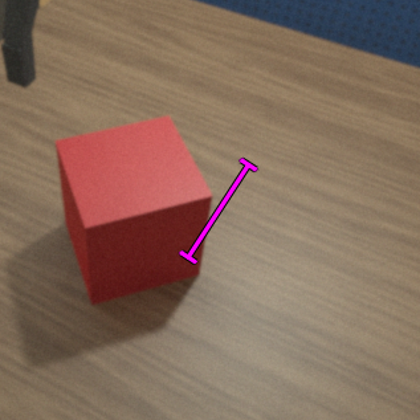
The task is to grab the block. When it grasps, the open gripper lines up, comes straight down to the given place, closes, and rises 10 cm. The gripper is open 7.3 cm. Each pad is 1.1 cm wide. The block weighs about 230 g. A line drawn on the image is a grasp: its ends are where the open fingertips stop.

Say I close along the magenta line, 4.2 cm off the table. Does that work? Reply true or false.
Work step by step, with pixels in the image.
Open fingertips: (188, 257) and (248, 164)
Way in: clear.
The fingers overlap it by 2.7 cm from their tips.
They meet a corner or a slope.
That's too steep for friction to hold.
Answer: false
